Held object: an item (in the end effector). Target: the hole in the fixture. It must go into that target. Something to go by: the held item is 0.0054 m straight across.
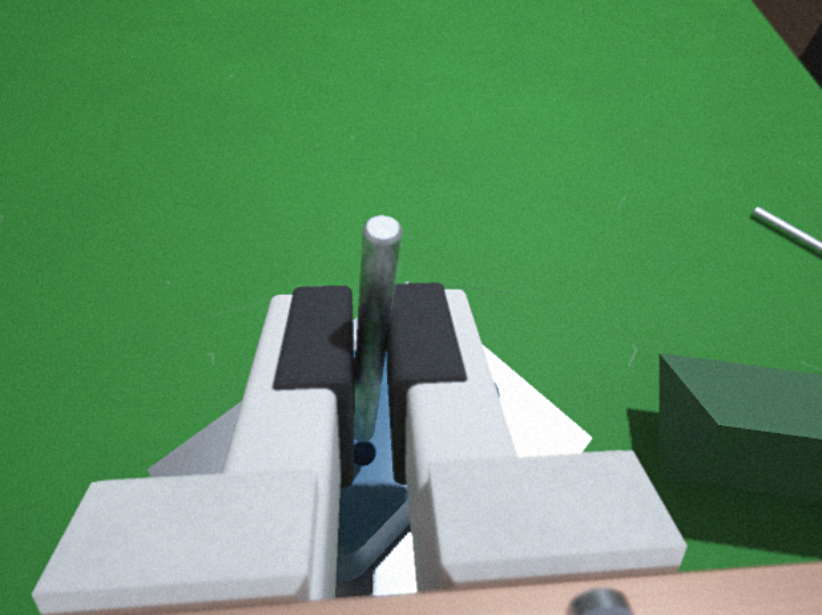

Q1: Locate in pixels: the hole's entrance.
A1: (363, 452)
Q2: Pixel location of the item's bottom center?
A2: (363, 430)
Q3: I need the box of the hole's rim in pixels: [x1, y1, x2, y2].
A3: [350, 440, 375, 465]
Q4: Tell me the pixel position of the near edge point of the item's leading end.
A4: (363, 440)
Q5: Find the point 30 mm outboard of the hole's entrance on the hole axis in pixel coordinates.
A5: (363, 391)
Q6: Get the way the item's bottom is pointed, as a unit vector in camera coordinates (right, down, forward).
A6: [-0.10, 0.71, 0.70]
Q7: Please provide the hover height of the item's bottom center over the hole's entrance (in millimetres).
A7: 11
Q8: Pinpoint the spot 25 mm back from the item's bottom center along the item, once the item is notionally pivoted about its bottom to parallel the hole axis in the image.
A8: (363, 374)
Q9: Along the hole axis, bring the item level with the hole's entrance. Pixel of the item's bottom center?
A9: (362, 449)
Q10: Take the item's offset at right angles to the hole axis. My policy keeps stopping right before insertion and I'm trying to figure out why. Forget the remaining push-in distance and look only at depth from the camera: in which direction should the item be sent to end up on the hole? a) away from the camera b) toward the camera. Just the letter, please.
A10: b
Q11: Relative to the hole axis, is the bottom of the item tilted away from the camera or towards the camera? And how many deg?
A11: 0.4° away
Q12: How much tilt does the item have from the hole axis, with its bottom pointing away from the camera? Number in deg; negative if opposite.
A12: 0.4
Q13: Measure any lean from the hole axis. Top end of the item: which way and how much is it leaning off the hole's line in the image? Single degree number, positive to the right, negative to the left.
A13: 2.3°
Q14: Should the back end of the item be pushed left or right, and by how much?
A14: Left, 2.3°
